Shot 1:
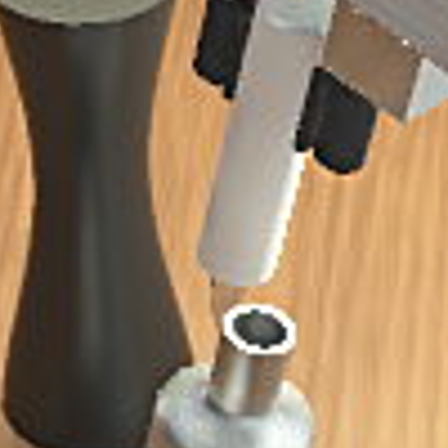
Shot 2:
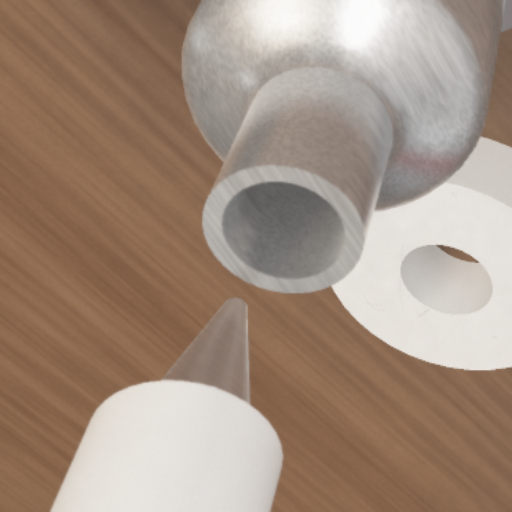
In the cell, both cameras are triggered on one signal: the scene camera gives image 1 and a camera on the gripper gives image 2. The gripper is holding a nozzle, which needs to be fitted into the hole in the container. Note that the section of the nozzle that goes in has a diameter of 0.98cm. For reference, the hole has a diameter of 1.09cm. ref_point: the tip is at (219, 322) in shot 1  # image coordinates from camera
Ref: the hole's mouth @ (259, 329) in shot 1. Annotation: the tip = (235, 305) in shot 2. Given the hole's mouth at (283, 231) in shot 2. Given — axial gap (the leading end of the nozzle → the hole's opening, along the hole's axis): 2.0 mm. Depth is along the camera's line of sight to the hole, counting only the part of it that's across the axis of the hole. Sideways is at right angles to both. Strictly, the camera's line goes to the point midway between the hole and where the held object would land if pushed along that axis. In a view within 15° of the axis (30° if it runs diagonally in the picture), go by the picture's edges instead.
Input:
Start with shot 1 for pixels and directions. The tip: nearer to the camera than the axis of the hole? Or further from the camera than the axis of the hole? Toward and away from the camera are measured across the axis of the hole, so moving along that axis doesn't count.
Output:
Nearer
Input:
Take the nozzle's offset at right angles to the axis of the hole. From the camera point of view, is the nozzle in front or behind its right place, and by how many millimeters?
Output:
In front, 3 mm
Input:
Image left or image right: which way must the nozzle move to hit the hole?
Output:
Image right
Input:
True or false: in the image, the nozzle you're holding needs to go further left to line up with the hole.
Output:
False
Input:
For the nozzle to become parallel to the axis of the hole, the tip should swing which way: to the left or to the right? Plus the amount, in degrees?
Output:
Right, 0.4°
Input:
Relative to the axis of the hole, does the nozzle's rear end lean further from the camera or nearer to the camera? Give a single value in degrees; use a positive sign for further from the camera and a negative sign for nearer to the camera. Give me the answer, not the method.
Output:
-1.4
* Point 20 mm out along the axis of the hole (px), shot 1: (279, 252)
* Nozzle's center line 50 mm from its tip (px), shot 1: (269, 127)
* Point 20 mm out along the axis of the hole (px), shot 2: (224, 392)
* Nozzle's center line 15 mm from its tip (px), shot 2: (192, 430)
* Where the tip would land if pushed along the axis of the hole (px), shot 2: (241, 291)
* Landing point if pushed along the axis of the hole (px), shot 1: (217, 330)
